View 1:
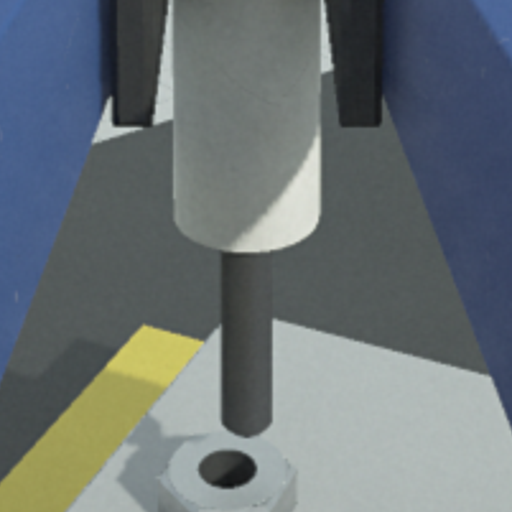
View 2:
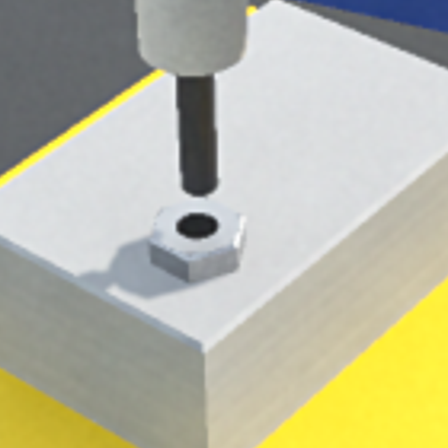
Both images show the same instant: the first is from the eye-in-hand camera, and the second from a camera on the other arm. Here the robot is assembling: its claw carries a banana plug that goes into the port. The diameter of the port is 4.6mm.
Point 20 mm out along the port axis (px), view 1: (226, 235)
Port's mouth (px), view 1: (227, 469)
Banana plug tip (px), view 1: (246, 426)
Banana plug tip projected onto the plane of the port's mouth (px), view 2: (200, 217)
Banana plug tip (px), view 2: (199, 189)
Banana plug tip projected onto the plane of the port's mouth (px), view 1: (246, 469)
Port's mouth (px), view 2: (197, 226)
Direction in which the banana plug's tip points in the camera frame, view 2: [0.02, 0.72, 0.69]
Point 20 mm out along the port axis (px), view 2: (190, 68)
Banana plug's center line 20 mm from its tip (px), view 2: (193, 28)

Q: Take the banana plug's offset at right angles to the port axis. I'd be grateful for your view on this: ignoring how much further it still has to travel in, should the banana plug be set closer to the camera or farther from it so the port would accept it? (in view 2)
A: closer

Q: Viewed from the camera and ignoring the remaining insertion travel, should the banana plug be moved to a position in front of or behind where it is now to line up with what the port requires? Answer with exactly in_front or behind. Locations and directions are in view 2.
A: in_front
